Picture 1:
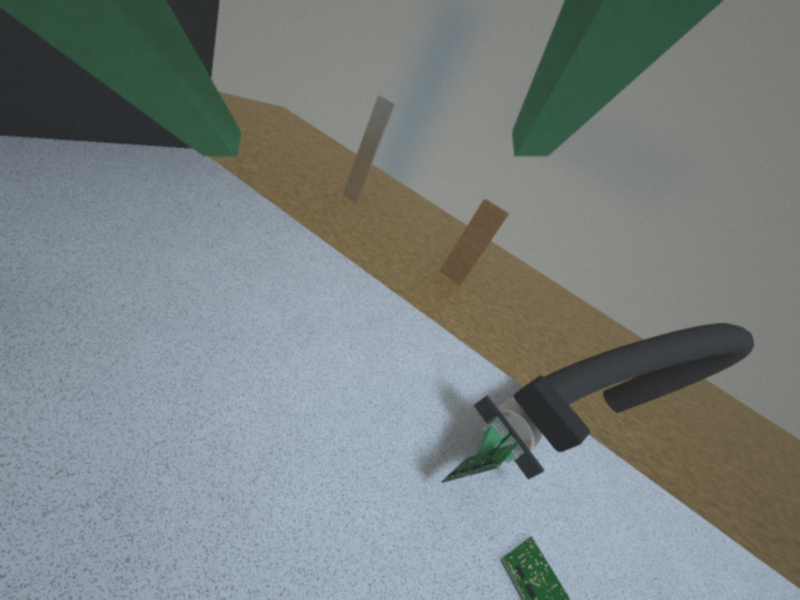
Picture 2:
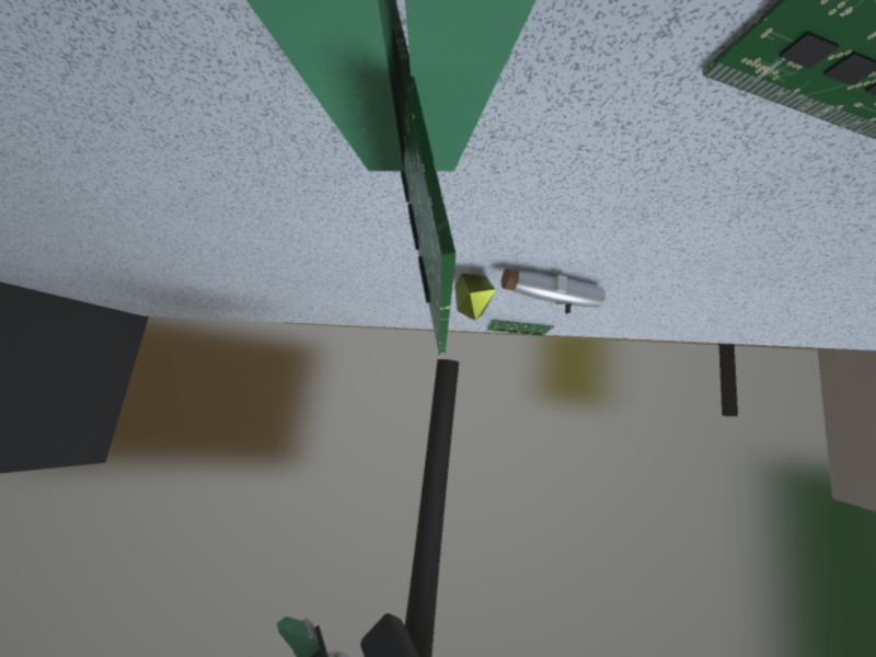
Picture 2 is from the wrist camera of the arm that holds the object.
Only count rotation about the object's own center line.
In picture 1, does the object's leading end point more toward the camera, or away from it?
toward
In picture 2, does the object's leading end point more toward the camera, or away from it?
away
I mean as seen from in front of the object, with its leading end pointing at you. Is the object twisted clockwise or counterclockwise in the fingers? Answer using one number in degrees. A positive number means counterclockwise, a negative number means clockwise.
-11
